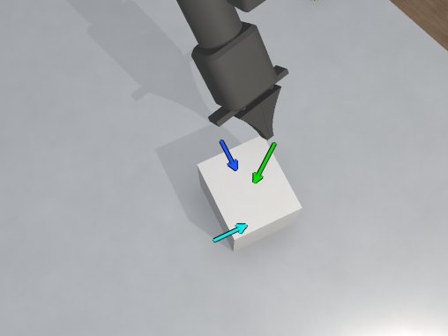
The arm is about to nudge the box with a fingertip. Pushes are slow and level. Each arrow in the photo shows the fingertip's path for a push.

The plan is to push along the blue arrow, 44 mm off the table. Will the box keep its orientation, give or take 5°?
Yes
